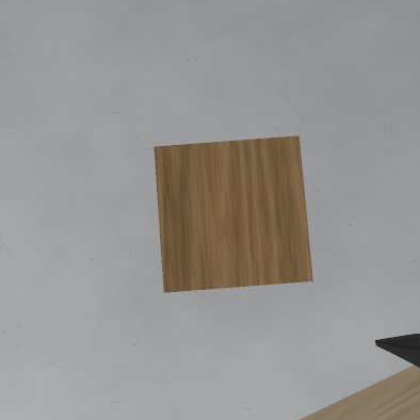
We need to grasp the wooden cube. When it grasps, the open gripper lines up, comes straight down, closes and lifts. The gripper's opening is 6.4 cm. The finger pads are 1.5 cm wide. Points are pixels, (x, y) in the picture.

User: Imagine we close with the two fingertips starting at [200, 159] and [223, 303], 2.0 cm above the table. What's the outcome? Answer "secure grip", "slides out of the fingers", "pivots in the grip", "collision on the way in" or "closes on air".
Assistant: secure grip
